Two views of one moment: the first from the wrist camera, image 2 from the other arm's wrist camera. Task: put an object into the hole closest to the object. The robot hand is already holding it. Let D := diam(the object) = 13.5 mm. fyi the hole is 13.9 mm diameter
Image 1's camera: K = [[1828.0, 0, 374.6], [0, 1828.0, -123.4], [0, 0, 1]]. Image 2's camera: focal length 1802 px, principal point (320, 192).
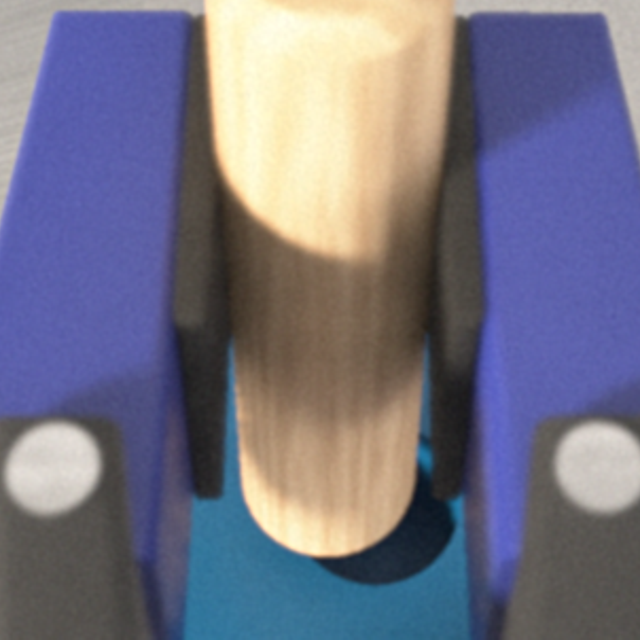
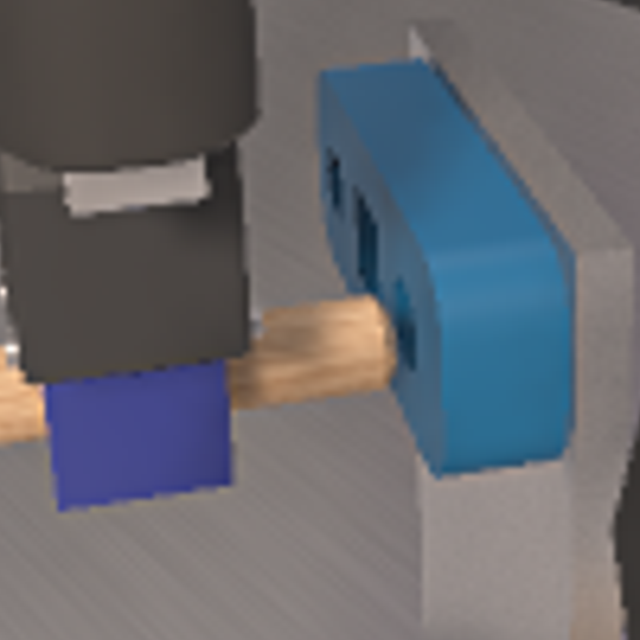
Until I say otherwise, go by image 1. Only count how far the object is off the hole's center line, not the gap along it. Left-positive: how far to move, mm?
-3.8 mm
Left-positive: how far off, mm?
3.8 mm
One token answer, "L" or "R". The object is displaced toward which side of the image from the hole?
L
